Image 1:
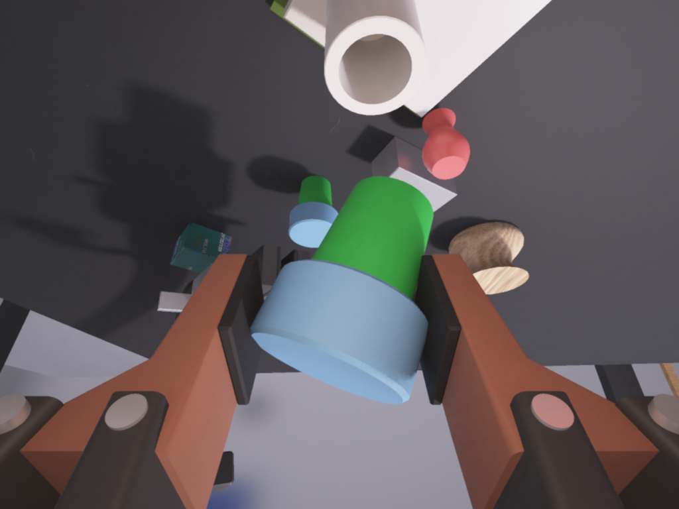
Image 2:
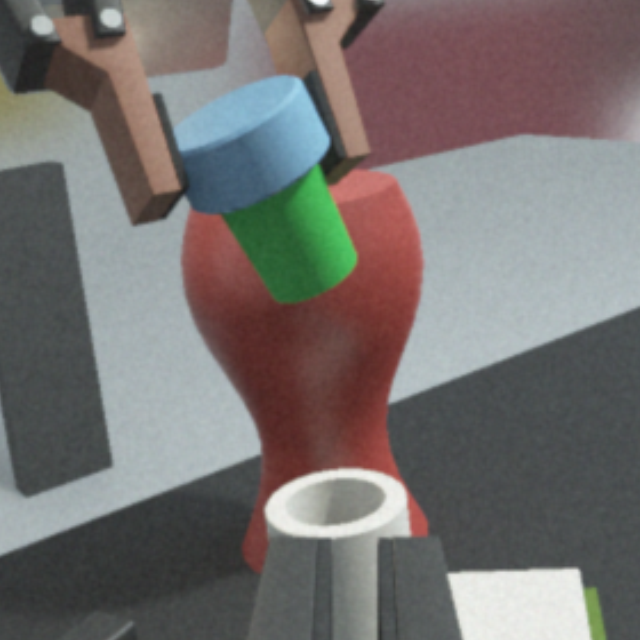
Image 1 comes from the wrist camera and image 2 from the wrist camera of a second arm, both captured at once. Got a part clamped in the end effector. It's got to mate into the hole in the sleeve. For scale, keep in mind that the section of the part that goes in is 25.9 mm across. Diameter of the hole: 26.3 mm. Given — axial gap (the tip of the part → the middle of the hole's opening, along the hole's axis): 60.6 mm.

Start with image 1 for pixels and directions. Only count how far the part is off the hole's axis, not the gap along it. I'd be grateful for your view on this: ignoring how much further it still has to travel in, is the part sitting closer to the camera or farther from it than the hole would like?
farther

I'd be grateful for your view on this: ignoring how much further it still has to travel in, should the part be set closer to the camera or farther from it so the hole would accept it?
closer

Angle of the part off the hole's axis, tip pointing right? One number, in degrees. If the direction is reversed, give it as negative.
+21.7

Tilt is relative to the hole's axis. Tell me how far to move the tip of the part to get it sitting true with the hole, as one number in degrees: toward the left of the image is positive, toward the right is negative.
21.7°
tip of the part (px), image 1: (391, 207)
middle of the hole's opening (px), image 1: (375, 72)
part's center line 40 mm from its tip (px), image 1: (335, 343)
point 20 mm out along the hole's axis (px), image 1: (378, 108)
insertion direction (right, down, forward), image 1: [0.00, -0.86, 0.50]
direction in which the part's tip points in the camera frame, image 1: [0.37, -0.81, 0.45]
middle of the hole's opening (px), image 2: (335, 500)
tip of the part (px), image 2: (314, 274)
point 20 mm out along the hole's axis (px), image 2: (326, 428)
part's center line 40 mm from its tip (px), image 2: (240, 135)
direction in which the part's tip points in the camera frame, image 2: [0.41, 0.83, 0.39]
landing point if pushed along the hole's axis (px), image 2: (340, 500)
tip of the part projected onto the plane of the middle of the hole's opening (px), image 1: (378, 73)
